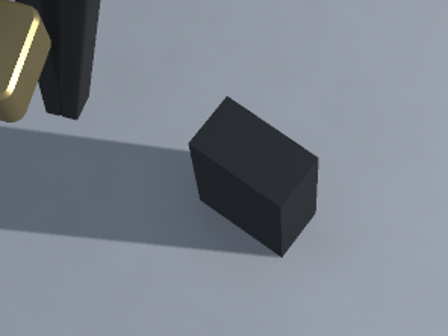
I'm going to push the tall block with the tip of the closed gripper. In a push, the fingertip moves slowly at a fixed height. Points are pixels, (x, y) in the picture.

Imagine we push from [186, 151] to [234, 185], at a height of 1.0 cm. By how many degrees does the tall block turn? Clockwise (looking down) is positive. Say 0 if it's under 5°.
0
